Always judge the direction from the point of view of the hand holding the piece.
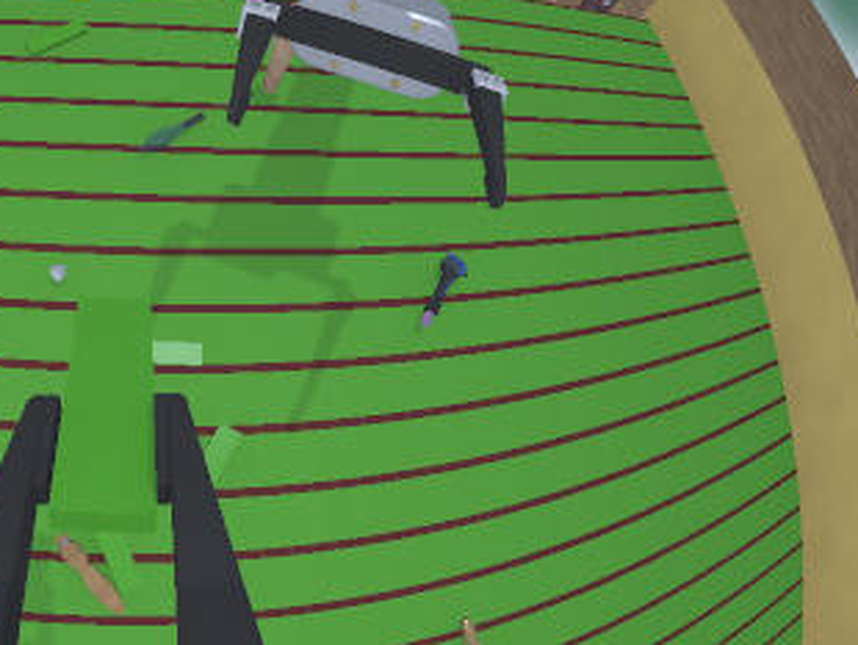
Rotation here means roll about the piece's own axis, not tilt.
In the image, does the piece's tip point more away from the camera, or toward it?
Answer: away

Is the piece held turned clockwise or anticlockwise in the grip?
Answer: clockwise
